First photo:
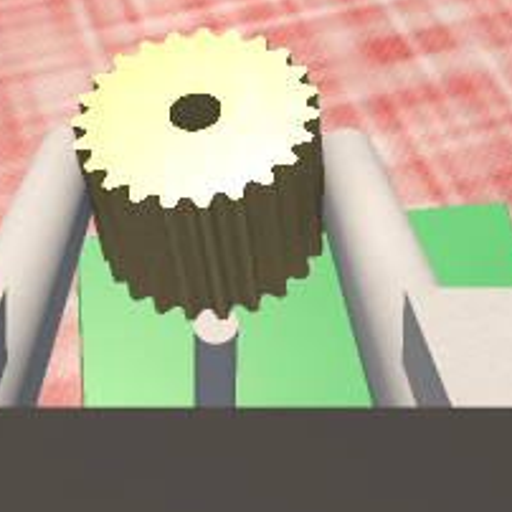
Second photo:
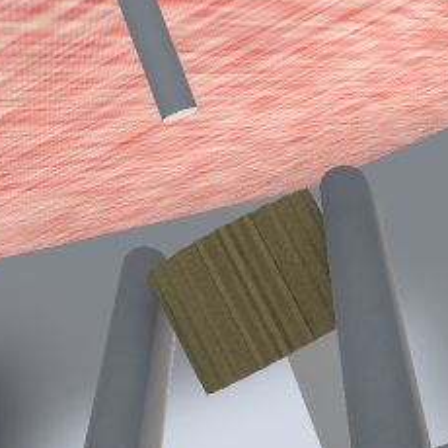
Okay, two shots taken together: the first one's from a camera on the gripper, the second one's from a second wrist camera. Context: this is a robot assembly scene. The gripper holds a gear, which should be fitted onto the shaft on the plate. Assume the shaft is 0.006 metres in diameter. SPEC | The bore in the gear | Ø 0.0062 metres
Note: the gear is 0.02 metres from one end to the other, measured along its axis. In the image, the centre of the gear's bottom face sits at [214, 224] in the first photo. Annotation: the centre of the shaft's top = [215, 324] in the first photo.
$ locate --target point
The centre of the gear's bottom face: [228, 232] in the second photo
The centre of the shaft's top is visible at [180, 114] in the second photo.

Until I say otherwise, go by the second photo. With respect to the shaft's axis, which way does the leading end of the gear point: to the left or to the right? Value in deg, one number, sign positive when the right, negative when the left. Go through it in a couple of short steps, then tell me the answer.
Leading end at [228, 232]
20 mm back along its center line: [289, 348]
If it were straight, that would be at [274, 355]
The difference has a component of 15.7 px to the right
At about 6.59 px/mm, that's 15.7 / 6.59 = 2.4 mm
Its back end leans asin(2.4 / 20) = 7° that way, so its leading end points to the left
So: -7
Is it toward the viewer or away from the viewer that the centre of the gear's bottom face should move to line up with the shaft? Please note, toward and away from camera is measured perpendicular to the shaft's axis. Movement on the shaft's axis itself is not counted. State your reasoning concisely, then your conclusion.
The second photo: leading end at [228, 232], shaft at [180, 114]
The first photo: leading end at [214, 224], shaft at [215, 324]
Let g be the gap along the axis, d the offset away from the second photo's camera, and s the offset to the right in the second photo
s ≈ 0.5 mm
In the second photo it looks 19.6 mm out along the axis: 0.98 g + 0.19 d = 19.6
In the first photo it looks 12.0 mm out along the axis: 0.57 g + 0.8 d + 0.2 s = 12.0
Solving: g = 19.9 mm, d = 0.7 mm
So: toward
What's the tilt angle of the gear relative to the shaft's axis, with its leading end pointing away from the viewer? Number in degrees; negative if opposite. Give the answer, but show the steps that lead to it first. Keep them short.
If it were straight, the gear would be seen about 86° from end-on
It's seen about 85° from end-on
Its back end leans 86 - 85 = 1° toward the viewer, so its leading end points away from the viewer
So: 1
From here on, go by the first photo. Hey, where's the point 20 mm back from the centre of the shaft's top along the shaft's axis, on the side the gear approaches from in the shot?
[217, 229]
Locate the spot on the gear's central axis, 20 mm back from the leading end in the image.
[195, 112]
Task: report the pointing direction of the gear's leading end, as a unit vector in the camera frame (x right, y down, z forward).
[0.09, 0.76, 0.64]
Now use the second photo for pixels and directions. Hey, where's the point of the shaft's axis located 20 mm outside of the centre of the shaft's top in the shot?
[225, 233]
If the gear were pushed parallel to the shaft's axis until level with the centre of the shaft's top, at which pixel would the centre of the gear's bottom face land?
[183, 114]
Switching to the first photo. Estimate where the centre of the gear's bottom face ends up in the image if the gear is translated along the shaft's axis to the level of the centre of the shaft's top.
[213, 319]
